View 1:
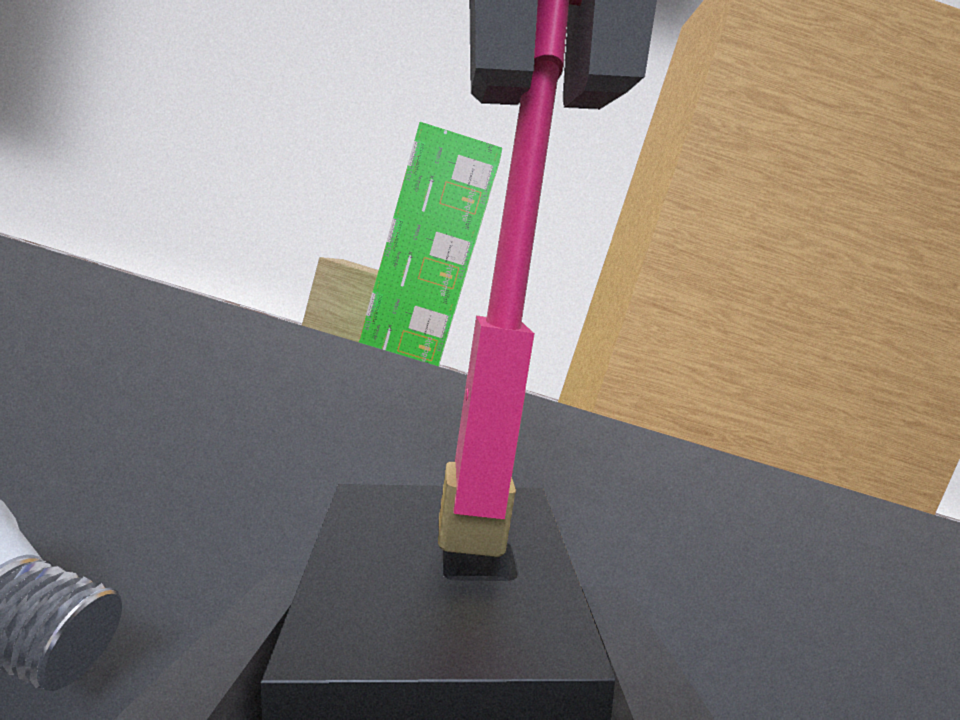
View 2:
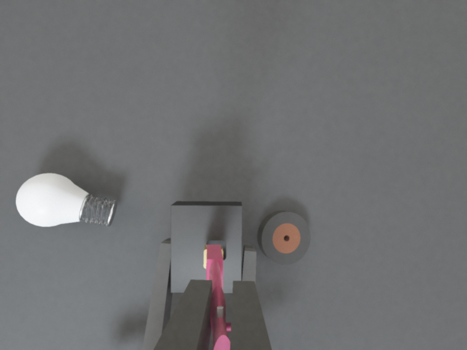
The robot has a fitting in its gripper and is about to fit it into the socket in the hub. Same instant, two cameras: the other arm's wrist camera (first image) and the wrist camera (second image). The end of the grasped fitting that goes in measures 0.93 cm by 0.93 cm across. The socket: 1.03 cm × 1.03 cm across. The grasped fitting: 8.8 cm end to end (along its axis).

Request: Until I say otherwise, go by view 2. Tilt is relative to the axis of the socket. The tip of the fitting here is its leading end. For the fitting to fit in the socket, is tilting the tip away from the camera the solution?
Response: No

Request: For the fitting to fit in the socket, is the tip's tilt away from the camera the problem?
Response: Yes

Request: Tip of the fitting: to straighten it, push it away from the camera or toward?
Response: Toward

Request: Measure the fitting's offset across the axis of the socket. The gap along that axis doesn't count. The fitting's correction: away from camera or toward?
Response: Toward the camera.

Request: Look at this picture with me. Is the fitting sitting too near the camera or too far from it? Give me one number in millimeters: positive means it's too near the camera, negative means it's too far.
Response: -0.8 mm

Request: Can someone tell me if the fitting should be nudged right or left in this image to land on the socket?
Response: It should be nudged right.

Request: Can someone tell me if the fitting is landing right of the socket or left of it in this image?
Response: It's landing left of it.

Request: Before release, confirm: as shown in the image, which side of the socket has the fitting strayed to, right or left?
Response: Left

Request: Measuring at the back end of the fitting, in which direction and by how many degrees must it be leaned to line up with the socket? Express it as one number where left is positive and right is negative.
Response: +5°
